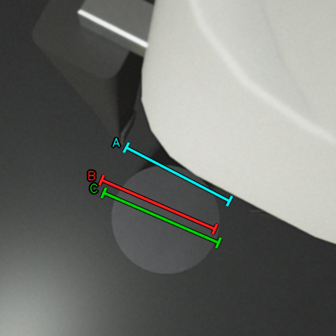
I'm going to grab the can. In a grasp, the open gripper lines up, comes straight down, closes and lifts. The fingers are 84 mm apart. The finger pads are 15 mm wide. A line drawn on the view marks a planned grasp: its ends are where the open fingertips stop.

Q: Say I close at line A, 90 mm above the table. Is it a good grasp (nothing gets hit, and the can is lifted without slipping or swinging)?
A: No
